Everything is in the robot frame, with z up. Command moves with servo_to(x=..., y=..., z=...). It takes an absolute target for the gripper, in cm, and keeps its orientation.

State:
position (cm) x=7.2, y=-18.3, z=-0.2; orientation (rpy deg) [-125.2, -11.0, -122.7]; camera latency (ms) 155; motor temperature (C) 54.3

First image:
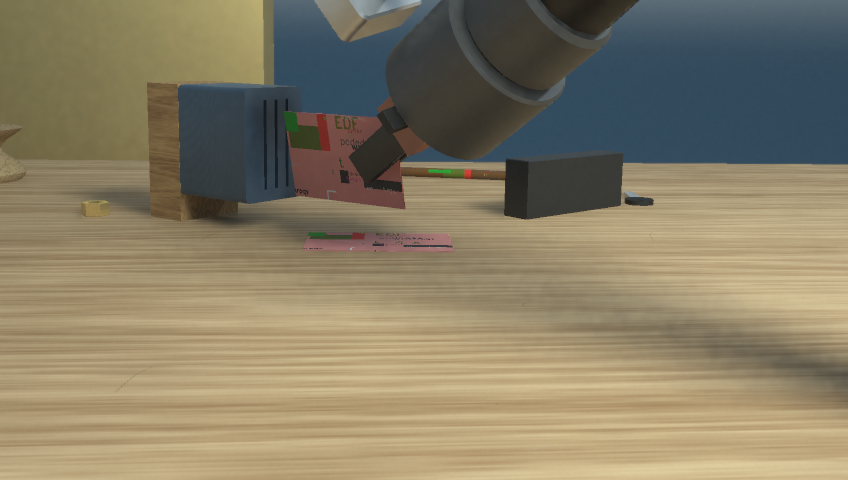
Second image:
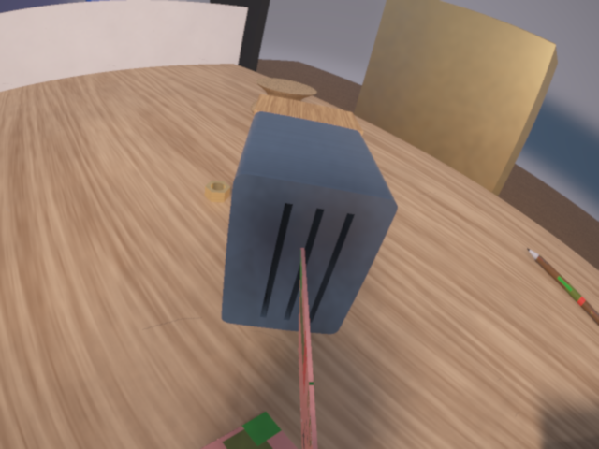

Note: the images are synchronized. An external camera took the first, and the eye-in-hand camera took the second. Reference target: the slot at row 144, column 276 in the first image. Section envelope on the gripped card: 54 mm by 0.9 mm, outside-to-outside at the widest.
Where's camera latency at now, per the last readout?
155 ms
